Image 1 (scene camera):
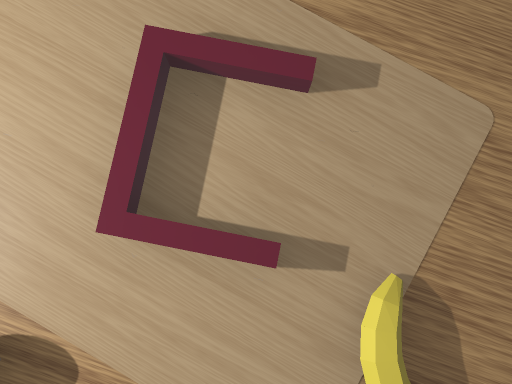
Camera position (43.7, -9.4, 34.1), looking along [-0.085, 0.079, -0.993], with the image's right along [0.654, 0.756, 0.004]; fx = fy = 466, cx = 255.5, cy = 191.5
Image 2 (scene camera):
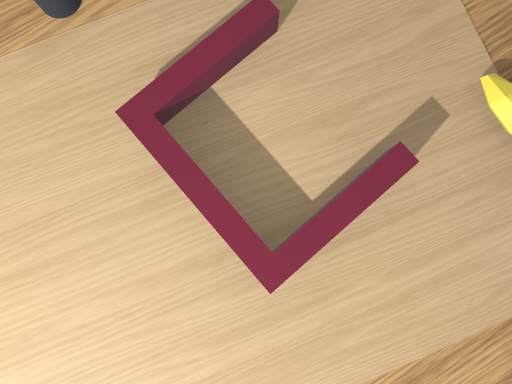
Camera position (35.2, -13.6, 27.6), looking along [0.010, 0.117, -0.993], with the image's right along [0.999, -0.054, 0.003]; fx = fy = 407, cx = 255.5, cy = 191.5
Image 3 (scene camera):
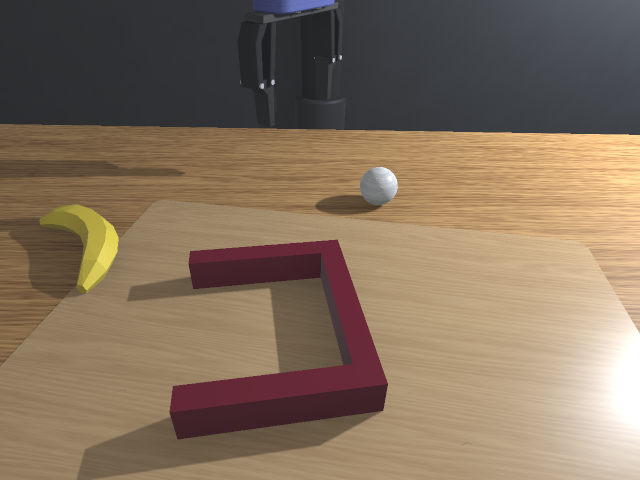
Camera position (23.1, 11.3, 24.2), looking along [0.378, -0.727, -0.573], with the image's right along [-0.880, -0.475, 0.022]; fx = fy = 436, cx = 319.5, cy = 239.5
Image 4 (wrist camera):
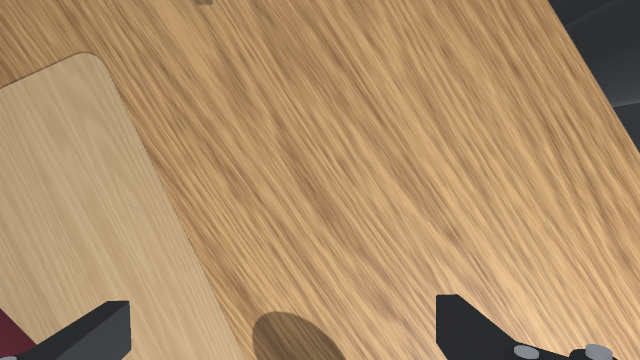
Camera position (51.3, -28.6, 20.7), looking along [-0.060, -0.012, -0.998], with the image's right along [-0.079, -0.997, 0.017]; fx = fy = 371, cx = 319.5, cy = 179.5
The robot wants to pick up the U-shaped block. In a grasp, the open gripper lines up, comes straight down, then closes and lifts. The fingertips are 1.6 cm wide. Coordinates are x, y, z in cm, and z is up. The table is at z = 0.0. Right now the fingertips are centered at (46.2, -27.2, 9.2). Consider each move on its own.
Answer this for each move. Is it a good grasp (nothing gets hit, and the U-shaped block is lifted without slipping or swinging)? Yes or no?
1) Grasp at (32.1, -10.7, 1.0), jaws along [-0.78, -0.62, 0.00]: Yes
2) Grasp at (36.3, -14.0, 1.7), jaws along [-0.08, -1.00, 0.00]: Yes
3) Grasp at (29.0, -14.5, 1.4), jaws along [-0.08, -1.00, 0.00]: No
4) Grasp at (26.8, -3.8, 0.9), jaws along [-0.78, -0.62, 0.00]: No
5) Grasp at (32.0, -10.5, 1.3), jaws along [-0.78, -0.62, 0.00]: Yes
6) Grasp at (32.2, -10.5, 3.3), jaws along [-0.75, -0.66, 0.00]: No
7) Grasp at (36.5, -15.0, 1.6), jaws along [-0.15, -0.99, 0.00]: Yes
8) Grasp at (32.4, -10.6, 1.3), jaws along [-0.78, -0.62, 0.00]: Yes
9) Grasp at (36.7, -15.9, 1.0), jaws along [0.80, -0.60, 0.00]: No
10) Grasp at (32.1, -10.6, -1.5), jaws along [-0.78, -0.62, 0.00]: No
